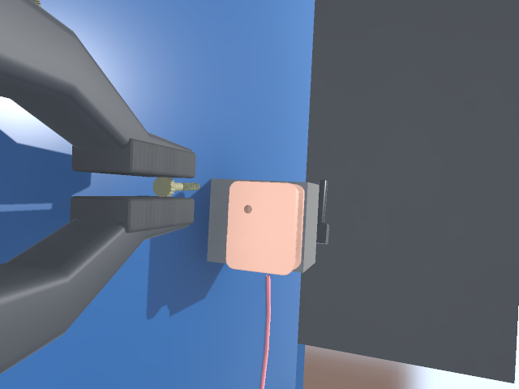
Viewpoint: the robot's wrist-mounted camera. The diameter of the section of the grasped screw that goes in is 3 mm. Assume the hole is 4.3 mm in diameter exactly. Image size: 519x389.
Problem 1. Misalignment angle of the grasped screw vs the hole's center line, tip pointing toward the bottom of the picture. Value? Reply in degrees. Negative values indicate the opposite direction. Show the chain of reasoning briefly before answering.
Tip at x=196, y=186
20 mm back along its center line: x=168, y=186
If it were straight, that would be at x=167, y=184
The difference has a component of 2.2 px toward the bottom of the picture
At about 2.92 px/mm, that's 2.2 / 2.92 = 0.8 mm
Its rear end leans asin(0.8 / 20) = 2° that way, so its tip points toward the top of the picture
Final answer: -2
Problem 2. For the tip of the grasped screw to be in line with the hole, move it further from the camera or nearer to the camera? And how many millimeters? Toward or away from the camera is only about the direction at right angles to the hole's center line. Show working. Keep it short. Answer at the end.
Tip at x=196, y=186, hole at x=247, y=209
Gap along the axis ≈ 41.6 mm
Pushed straight in, it lands at x=237, y=189
Its miss has a component of 10.9 px further from the camera
Scale that way ≈ 1.87 px/mm
Offset = 10.9 / 1.87 = 5.8 mm
Final answer: 5.8 mm nearer
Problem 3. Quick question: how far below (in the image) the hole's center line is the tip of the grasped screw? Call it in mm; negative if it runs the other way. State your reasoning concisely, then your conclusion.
Tip at x=196, y=186, hole at x=247, y=209
Gap along the axis ≈ 41.6 mm
Pushed straight in, it lands at x=237, y=189
Its miss has a component of 19.5 px toward the top of the picture
Scale that way ≈ 2.01 px/mm
Offset = 19.5 / 2.01 = 9.7 mm
Final answer: -9.7
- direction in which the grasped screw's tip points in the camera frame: [0.31, -0.02, 0.95]
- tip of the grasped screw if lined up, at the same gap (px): x=209, y=211
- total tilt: 2°
